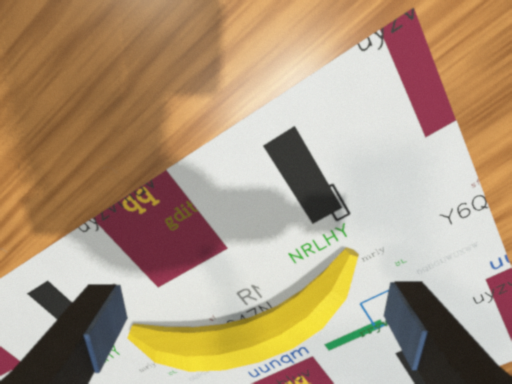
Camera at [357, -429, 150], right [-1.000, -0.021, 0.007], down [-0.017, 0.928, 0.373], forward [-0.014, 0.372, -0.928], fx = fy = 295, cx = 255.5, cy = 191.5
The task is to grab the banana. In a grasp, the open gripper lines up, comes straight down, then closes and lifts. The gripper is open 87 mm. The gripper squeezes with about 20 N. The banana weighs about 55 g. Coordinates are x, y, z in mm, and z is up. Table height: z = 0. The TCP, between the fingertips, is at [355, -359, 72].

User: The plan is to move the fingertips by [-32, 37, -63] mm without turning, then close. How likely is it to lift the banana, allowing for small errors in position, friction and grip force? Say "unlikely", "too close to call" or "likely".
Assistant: too close to call

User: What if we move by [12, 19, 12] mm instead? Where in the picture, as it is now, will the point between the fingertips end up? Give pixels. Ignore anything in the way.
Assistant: [216, 373]

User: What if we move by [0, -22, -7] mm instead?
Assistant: [256, 232]

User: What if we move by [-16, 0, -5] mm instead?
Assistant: [301, 290]

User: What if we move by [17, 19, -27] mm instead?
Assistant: [215, 290]

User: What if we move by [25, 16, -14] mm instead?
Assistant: [192, 306]

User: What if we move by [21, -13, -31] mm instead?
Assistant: [205, 221]

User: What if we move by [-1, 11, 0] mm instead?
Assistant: [256, 324]
